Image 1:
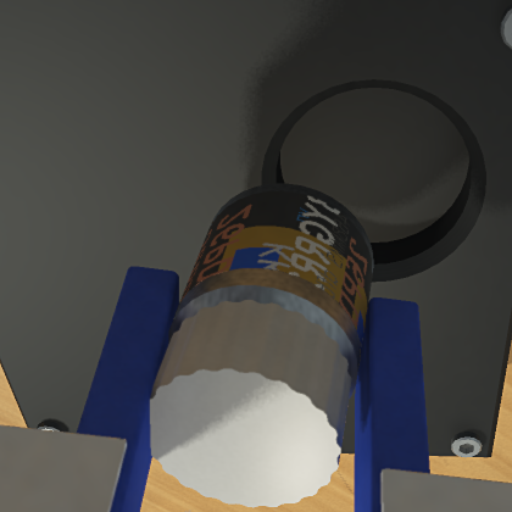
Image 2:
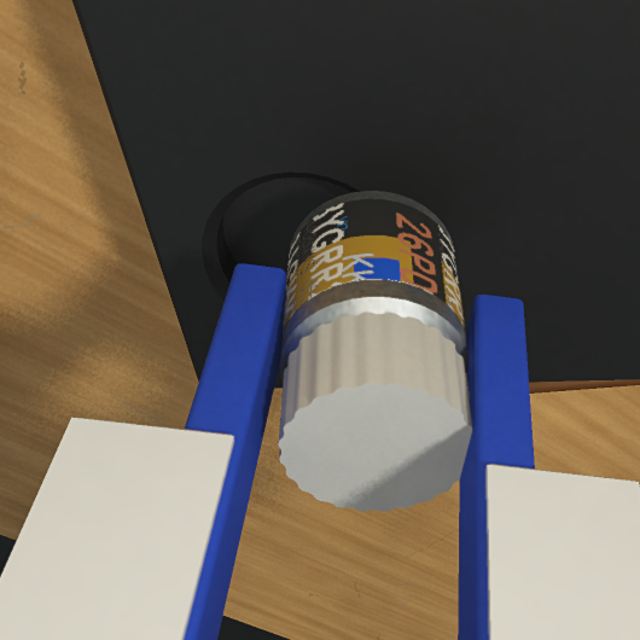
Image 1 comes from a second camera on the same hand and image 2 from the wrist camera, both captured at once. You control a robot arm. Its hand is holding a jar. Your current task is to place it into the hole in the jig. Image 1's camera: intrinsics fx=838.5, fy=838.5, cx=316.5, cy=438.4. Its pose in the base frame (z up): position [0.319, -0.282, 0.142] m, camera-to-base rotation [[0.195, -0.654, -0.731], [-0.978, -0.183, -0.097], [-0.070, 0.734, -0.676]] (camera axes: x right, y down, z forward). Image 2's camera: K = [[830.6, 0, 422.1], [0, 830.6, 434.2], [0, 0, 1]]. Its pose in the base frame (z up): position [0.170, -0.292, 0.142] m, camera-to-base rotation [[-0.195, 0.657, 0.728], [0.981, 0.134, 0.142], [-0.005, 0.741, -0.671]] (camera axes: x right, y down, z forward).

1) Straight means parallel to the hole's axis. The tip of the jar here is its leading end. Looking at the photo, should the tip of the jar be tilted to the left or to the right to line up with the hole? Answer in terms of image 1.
To the left.
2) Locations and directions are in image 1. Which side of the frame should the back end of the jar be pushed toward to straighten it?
Right
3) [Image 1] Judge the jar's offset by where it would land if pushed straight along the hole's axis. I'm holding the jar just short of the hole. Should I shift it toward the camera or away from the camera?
I should shift it toward the camera.
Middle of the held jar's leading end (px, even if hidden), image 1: (291, 252)
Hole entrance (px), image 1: (372, 190)
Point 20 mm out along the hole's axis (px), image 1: (368, 272)
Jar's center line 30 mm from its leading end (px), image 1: (254, 390)
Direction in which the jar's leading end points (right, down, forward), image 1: [0.13, -0.72, 0.68]
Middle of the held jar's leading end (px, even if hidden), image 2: (372, 255)
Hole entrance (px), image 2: (305, 264)
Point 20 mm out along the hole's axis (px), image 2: (291, 346)
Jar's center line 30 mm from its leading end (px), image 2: (376, 398)
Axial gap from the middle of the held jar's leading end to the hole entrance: 6.8 mm
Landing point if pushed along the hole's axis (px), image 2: (374, 229)
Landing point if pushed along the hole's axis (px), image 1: (295, 226)
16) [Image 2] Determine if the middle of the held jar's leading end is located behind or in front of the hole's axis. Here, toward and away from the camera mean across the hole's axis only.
In front
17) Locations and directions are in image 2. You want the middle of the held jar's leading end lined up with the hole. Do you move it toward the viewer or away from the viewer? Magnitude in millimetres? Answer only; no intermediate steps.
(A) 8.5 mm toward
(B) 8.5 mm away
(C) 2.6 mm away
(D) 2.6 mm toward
B
